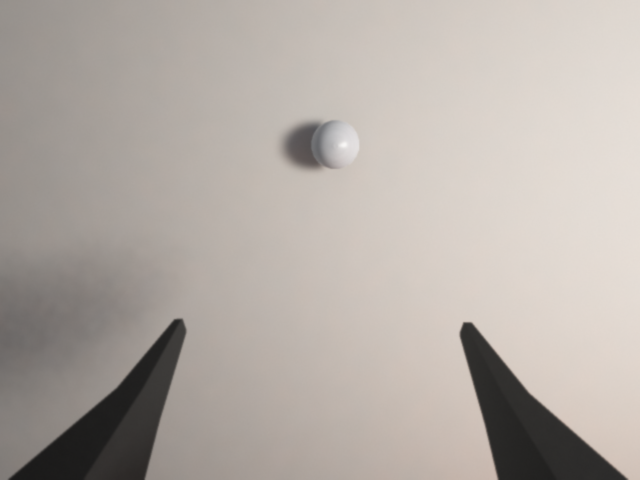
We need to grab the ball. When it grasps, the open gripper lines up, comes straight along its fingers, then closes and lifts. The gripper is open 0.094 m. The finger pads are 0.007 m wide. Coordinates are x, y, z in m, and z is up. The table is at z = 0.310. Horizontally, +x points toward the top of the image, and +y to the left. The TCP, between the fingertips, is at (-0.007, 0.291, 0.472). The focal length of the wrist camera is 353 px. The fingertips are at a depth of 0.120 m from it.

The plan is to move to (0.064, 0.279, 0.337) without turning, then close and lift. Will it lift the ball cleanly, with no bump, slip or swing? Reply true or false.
false

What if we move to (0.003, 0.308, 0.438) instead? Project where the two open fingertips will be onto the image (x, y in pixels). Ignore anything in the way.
(172, 262) and (393, 264)

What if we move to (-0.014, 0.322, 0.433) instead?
(151, 293) and (358, 295)

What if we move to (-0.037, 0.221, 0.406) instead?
(365, 311) and (539, 313)

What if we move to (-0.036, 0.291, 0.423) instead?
(228, 326) and (418, 328)

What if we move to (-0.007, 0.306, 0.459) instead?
(159, 306) and (409, 309)

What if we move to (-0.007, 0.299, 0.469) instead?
(167, 319) and (436, 322)

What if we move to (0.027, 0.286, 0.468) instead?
(193, 225) and (484, 227)

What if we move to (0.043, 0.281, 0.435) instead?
(232, 165) and (467, 167)
